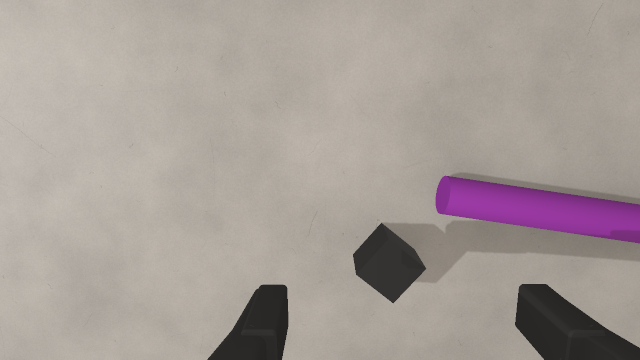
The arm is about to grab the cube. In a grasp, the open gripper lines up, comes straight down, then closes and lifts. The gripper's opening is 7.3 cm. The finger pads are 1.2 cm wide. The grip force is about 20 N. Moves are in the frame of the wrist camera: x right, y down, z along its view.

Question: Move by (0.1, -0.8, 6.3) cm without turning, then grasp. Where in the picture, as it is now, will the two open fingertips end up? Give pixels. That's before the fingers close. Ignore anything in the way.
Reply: (301, 244) and (446, 243)

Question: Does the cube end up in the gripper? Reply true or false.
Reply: false
